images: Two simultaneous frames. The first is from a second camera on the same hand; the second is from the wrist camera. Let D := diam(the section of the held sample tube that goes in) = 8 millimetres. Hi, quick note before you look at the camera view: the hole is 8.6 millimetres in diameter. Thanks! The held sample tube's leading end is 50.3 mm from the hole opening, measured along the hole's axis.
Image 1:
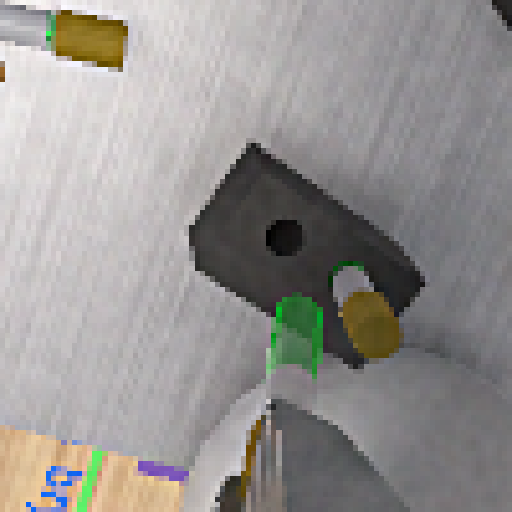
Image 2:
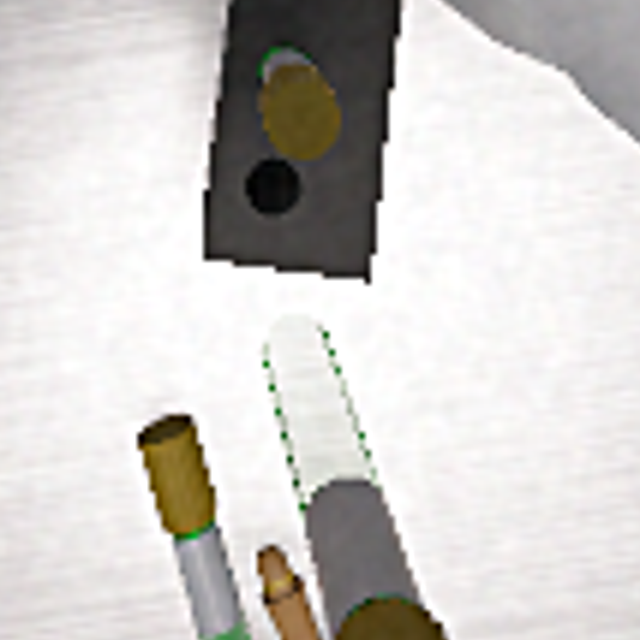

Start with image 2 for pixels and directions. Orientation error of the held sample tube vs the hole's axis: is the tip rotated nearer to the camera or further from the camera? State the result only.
nearer
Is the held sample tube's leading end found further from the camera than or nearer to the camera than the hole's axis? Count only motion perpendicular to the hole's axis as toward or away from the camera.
further
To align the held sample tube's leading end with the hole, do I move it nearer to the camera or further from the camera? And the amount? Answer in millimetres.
4.5 mm nearer
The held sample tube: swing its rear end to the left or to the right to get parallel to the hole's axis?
left
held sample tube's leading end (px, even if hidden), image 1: [299, 314]
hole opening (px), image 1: [285, 238]
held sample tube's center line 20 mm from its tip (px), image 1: [293, 361]
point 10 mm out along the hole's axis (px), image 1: [291, 252]
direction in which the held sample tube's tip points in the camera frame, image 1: [-0.04, -0.43, 0.90]
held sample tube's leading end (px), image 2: [294, 344]
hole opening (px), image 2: [273, 187]
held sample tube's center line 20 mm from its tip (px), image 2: [327, 452]
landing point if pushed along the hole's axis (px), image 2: [273, 218]
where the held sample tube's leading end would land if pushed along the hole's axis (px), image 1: [266, 229]
